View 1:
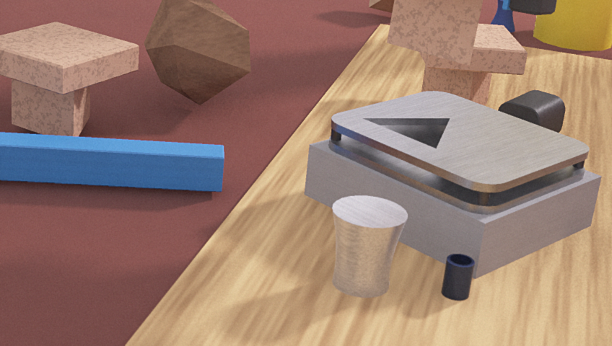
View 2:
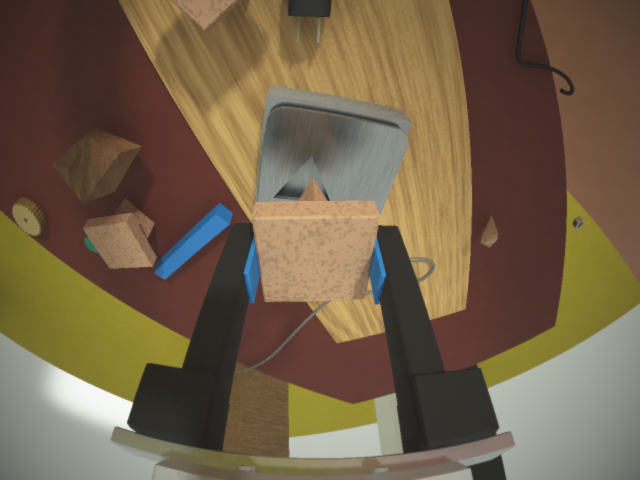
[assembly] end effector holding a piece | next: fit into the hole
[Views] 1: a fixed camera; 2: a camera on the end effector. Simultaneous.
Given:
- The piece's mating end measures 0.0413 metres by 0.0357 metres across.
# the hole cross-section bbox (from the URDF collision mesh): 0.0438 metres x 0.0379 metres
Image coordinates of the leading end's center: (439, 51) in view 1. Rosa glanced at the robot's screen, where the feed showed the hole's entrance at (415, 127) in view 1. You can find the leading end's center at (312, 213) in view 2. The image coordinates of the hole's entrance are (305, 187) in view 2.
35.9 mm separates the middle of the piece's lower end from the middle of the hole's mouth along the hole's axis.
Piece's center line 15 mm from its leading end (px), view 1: (446, 18)
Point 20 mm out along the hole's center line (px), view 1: (422, 85)
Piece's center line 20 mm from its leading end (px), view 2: (313, 233)
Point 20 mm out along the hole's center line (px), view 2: (305, 204)
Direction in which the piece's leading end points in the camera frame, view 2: [-0.05, -0.62, 0.78]
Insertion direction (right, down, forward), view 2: [-0.05, -0.69, 0.72]
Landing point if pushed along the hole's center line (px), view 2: (310, 181)
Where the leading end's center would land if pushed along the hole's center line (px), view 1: (428, 127)

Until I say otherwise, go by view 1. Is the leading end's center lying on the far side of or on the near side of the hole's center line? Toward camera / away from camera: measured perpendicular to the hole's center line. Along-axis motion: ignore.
Far side

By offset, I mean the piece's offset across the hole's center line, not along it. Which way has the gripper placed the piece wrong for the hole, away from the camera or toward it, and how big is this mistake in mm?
Away from the camera, 2.6 mm.

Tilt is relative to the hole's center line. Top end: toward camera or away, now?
away

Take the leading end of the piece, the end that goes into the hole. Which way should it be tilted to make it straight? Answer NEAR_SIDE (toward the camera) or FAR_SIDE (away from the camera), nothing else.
FAR_SIDE

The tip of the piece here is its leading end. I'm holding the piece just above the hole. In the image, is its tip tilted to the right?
No

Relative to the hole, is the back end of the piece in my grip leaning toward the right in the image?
Yes

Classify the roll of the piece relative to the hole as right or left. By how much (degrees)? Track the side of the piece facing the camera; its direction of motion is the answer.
10 degrees right

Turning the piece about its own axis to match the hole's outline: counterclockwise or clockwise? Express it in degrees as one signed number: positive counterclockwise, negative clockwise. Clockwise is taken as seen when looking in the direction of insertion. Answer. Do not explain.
-10
